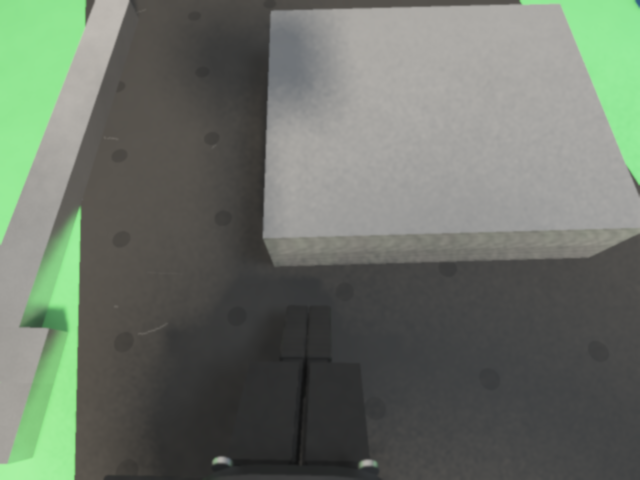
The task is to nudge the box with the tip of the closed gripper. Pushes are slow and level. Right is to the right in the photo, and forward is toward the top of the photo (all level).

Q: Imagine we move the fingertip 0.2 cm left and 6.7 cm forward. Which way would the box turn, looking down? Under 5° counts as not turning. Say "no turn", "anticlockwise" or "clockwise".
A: clockwise
